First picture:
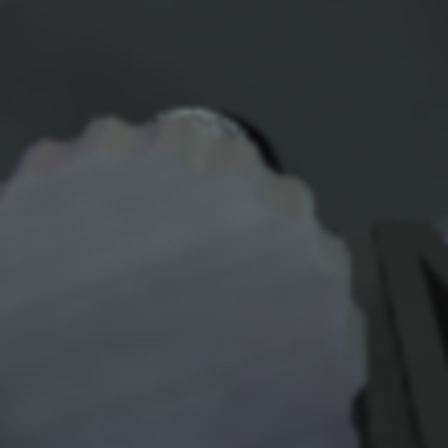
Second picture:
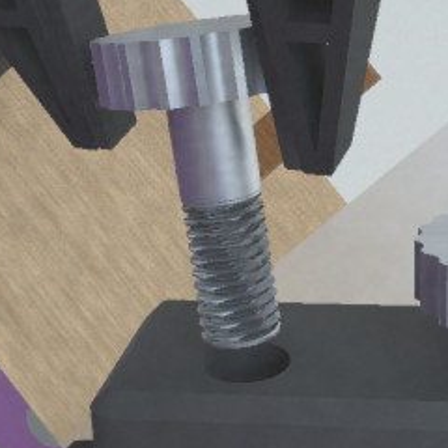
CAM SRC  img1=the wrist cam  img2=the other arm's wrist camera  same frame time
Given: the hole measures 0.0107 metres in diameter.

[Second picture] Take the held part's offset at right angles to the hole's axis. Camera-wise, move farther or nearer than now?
Nearer

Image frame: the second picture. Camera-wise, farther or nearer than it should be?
Farther

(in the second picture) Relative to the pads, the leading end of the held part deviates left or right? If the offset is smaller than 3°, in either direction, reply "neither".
right

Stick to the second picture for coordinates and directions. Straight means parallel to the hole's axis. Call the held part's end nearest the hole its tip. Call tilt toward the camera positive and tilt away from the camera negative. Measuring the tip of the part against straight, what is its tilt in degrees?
+3°

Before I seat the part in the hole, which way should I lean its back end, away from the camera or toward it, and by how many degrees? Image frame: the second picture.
Toward the camera, by 3 degrees.

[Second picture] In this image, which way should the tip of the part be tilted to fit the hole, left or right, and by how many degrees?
Left, 6 degrees

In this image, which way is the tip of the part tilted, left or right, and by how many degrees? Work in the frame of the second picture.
Right, 6 degrees

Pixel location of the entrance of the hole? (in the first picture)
[209, 184]

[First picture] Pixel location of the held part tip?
[192, 175]

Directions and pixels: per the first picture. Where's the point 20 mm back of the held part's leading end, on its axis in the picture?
[167, 266]

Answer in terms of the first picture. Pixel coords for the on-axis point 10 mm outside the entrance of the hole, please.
[216, 226]

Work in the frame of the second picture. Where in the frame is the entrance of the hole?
[246, 361]

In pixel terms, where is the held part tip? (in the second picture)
[242, 333]

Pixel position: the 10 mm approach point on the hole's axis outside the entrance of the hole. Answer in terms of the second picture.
[243, 285]

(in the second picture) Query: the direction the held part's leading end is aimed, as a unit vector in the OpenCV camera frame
[0.12, 0.97, 0.22]

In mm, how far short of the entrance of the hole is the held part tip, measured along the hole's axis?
2.7 mm

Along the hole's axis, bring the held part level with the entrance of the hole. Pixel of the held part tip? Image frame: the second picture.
[243, 354]

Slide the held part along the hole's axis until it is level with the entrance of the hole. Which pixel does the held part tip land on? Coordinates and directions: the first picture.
[190, 164]

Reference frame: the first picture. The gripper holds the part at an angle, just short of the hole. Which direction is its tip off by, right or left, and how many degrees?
Right, 7 degrees

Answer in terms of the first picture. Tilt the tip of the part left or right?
Left
